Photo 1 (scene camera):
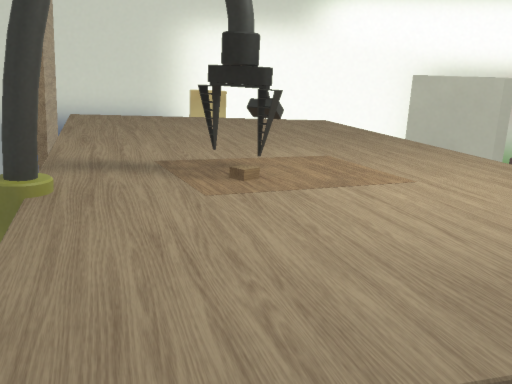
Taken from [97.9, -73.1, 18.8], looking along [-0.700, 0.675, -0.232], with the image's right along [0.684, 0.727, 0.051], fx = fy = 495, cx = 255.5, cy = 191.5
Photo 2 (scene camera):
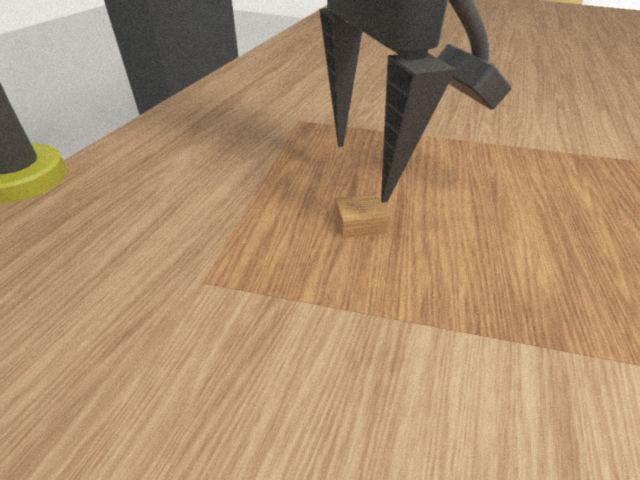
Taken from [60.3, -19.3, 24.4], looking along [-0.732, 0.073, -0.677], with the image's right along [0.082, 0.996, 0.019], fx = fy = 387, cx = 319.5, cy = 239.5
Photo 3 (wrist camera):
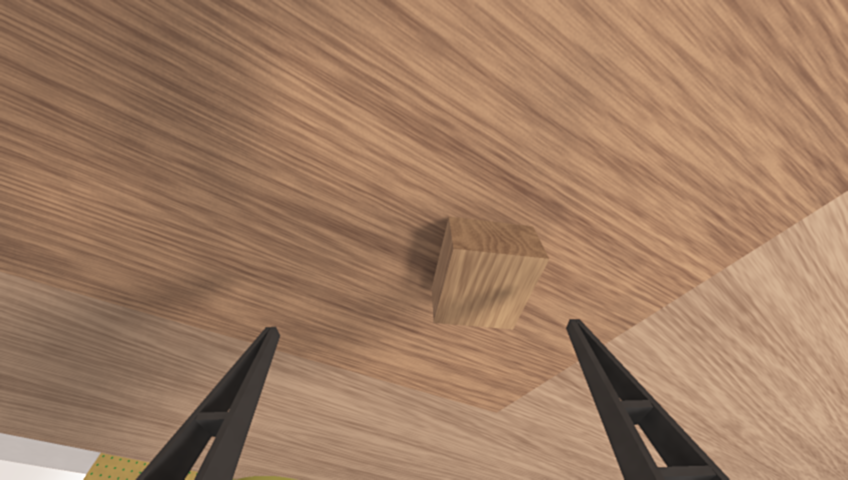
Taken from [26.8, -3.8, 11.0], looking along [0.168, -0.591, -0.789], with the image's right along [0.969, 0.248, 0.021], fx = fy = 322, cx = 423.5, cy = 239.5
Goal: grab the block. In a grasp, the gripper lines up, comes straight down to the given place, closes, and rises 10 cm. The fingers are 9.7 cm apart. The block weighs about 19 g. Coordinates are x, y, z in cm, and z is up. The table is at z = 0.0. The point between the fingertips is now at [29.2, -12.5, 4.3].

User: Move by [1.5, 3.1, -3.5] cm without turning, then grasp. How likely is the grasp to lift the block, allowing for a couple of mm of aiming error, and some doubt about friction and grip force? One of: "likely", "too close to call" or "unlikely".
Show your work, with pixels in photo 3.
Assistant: Open fingertips: [349, 207] and [611, 201]
Their height above the table: 0.8 cm
Way in: clear.
Between the pads: nothing. They close 0.8 cm to the side of it.
Answer: unlikely
